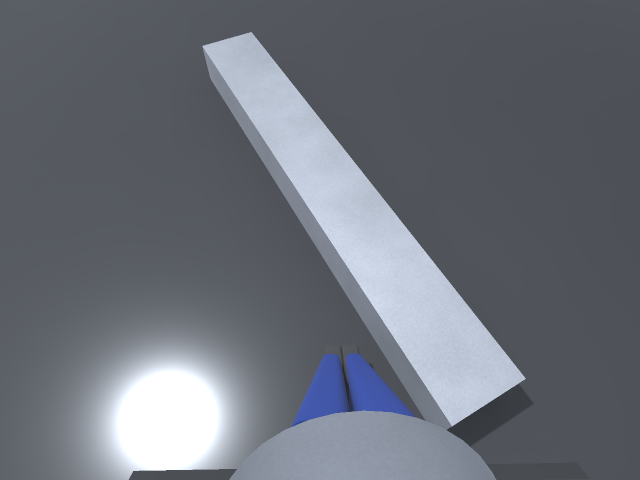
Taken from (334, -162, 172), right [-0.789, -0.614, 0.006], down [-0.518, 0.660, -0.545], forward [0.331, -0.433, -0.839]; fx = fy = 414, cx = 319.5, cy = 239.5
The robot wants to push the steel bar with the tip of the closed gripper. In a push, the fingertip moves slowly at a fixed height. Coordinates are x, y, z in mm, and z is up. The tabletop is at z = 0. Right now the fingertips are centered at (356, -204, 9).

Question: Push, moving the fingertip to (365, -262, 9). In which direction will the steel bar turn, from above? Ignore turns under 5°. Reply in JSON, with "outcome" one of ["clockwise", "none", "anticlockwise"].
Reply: {"outcome": "anticlockwise"}

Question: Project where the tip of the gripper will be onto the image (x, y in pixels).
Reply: (399, 255)

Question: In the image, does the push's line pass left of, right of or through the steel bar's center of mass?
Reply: Right of it

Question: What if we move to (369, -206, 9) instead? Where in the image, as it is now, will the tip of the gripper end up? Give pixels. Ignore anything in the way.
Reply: (317, 342)
